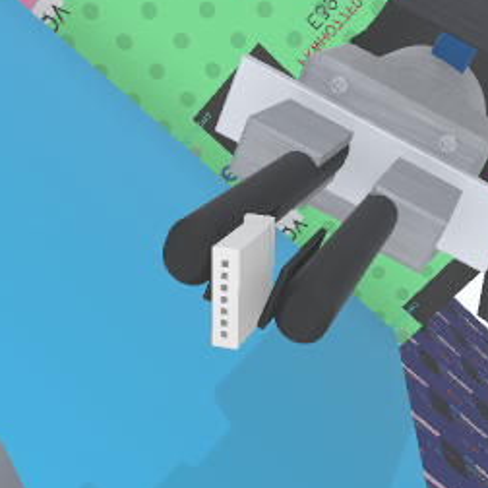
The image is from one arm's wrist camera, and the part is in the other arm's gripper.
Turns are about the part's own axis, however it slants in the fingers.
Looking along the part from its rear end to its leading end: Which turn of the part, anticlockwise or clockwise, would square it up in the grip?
anticlockwise

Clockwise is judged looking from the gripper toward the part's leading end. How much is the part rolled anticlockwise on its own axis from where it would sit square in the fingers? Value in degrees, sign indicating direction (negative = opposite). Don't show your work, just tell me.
-21

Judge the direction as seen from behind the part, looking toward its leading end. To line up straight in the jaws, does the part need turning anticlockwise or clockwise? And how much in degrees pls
21° anticlockwise

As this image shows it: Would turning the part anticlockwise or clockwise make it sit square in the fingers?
clockwise
